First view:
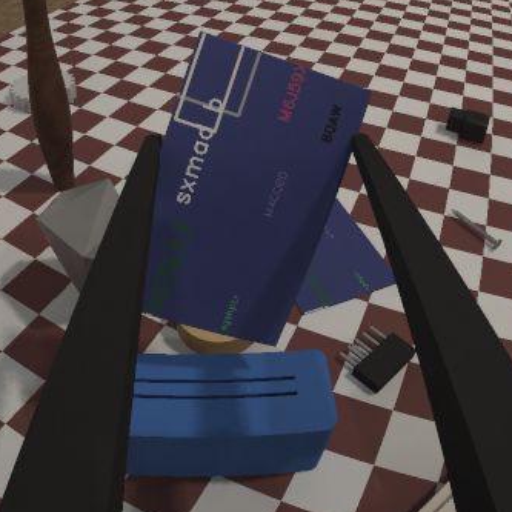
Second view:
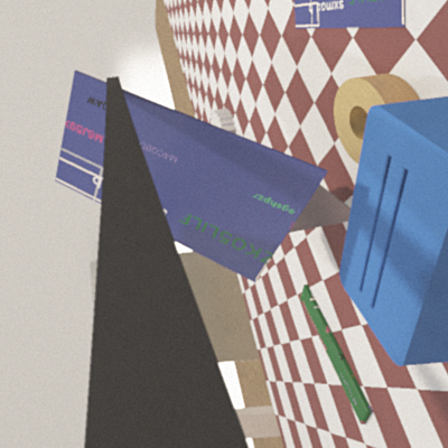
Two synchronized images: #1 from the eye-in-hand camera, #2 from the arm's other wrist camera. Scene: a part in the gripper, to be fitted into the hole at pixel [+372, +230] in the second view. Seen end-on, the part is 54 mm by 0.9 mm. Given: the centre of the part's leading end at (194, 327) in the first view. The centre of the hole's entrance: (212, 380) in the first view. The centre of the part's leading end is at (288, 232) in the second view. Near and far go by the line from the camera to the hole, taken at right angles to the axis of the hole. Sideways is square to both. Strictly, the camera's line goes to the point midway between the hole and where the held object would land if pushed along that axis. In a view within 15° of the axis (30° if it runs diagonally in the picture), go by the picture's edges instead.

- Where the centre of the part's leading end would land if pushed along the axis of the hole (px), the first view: (196, 362)
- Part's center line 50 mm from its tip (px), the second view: (147, 168)
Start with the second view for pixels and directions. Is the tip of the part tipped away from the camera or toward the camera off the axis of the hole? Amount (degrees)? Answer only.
Toward, 3.6 degrees
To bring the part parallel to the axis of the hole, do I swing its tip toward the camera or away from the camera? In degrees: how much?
Away, 3.6 degrees
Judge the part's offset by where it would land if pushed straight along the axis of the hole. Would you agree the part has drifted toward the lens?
No
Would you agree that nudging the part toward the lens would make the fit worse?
No
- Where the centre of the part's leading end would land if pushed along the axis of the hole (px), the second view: (354, 225)
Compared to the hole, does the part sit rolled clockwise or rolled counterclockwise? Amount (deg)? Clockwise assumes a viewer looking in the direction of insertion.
Clockwise, 1.0 degrees
